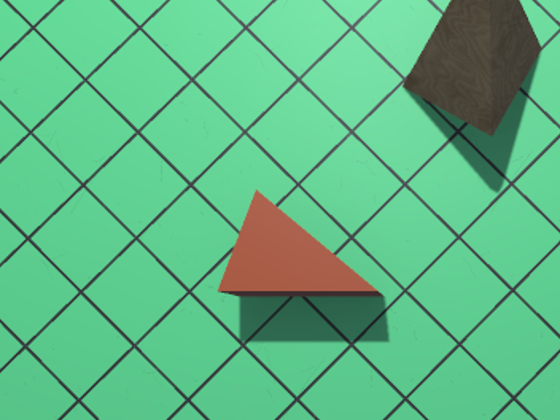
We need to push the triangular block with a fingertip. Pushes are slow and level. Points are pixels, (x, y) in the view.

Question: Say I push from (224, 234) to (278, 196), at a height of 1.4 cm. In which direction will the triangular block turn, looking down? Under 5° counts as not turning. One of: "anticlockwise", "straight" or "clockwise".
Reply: clockwise
